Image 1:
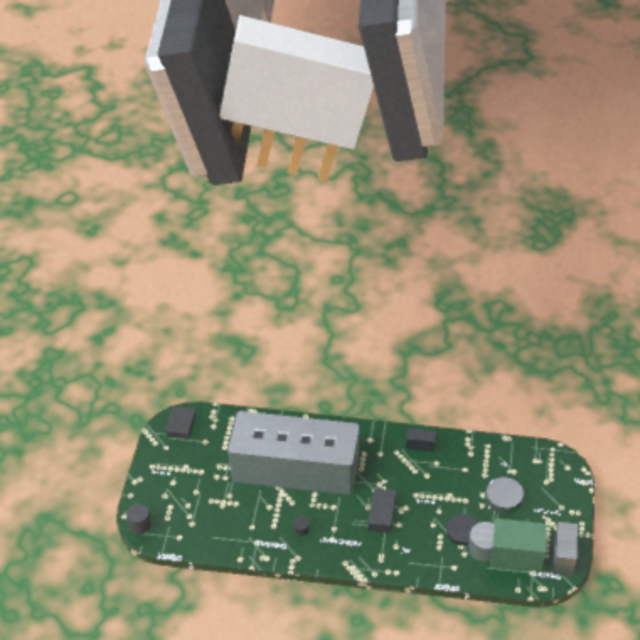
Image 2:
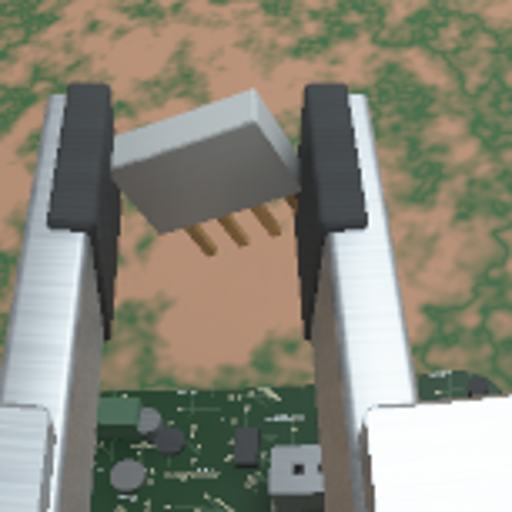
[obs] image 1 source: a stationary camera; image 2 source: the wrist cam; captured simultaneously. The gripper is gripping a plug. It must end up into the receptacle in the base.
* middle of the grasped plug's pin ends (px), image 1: [277, 167]
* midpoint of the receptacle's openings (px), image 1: [294, 437]
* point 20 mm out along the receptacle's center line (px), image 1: [289, 377]
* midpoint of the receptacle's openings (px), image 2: [335, 467]
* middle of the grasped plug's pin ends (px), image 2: [260, 237]
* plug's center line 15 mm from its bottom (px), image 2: [213, 176]
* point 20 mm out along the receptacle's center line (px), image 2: [322, 427]
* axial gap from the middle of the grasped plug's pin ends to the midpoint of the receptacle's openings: 77.8 mm
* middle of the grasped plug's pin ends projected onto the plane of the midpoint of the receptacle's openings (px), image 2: [329, 452]
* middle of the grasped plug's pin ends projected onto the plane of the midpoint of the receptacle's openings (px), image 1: [296, 451]
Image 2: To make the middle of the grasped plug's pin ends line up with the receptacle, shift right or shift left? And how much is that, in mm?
0.2 mm right
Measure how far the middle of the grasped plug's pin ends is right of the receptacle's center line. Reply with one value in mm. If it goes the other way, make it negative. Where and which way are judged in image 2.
-0.2
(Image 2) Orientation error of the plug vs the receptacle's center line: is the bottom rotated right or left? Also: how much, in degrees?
13 deg right
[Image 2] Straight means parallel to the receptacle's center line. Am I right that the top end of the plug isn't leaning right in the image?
Yes
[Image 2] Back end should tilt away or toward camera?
toward
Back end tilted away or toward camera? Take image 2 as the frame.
away
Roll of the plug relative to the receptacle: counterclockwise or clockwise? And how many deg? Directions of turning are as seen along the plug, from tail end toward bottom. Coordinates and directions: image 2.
5 deg counterclockwise
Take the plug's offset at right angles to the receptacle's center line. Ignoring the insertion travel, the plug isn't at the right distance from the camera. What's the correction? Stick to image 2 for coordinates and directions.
Bring it closer to the camera.
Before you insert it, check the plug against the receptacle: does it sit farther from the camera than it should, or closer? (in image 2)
Farther
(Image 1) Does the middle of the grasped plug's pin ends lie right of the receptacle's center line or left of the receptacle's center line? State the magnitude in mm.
0.4 mm right
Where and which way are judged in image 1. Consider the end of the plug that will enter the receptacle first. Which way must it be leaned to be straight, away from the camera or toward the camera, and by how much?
Toward the camera, 3°
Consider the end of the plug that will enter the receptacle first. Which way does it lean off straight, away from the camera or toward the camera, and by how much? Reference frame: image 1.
Away from the camera, 3°
